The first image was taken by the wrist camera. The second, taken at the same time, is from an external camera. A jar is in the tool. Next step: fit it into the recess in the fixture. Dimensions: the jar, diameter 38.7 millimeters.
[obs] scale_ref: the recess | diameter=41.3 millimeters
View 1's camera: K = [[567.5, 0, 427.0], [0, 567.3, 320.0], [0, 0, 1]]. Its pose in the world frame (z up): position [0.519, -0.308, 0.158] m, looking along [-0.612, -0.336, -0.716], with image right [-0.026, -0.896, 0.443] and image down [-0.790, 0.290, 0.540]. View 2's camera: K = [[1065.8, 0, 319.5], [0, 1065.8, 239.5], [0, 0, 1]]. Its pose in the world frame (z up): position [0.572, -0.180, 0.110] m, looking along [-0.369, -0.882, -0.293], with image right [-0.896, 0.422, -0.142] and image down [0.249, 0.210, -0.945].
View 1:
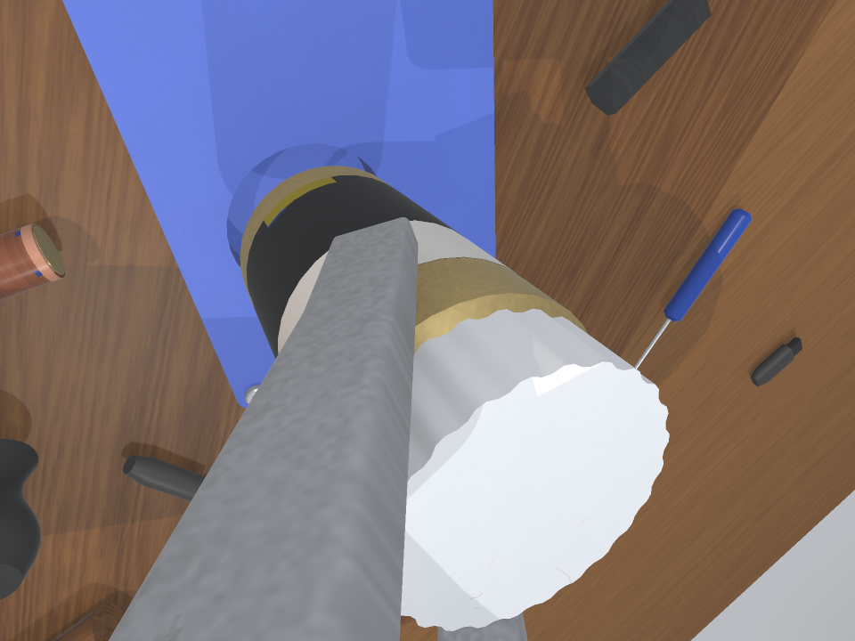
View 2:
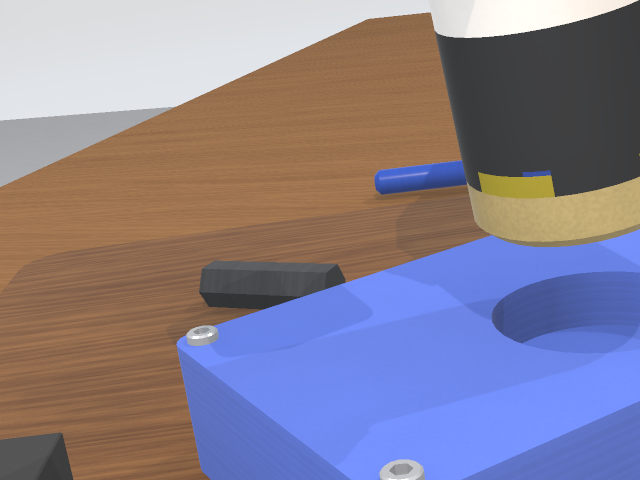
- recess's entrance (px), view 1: [311, 225]
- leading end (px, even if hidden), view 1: [330, 252]
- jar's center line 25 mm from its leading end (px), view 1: [369, 300]
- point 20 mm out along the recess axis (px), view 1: [338, 262]
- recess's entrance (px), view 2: [598, 308]
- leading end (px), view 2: [579, 206]
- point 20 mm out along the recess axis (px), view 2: [591, 210]
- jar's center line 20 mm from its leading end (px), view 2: [562, 103]
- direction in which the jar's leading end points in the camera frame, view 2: [0.24, 0.90, 0.35]
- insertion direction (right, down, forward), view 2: [0.14, 0.95, 0.29]
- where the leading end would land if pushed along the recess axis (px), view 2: [587, 317]
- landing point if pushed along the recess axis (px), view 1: [301, 211]
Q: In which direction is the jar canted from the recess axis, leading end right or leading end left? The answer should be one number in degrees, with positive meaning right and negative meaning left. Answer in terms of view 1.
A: 1
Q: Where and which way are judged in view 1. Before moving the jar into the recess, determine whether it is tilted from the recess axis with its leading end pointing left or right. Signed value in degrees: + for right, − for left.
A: 1
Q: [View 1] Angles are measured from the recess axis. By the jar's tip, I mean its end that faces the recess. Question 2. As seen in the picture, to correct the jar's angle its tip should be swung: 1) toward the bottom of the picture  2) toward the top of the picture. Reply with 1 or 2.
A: 2
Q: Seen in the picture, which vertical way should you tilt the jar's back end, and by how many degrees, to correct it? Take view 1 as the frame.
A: Down, 7°
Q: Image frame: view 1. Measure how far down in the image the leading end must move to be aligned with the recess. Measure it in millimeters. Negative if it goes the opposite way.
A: 4
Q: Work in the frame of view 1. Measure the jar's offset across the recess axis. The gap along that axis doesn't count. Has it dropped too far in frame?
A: No
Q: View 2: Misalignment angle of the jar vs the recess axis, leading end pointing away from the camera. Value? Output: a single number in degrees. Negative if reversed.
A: 5
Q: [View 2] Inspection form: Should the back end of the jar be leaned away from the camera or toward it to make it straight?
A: The back end should be leaned 5° away from the camera.
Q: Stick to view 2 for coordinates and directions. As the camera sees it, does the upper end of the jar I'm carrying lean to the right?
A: No
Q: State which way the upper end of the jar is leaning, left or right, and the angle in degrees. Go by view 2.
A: Left, 5 degrees
